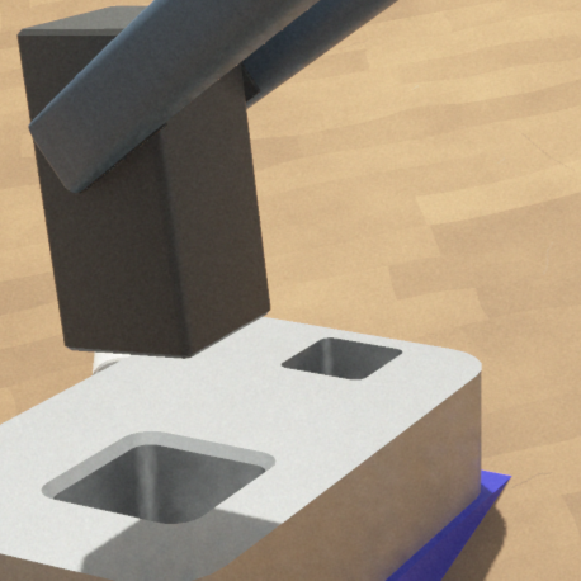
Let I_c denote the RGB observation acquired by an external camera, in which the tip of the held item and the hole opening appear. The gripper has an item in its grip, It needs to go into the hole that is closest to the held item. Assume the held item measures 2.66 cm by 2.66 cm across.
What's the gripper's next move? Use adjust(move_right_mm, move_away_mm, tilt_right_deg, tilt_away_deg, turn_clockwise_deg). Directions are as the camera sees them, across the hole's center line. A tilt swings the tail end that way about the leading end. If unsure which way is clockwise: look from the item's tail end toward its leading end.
adjust(-2.8, 15.8, 5, -3, 0)

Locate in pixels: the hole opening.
(161, 474)

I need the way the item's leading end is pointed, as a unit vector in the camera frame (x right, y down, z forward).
[0.07, 0.97, 0.25]

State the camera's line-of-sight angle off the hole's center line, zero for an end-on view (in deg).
66

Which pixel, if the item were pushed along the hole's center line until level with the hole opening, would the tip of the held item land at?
(178, 509)
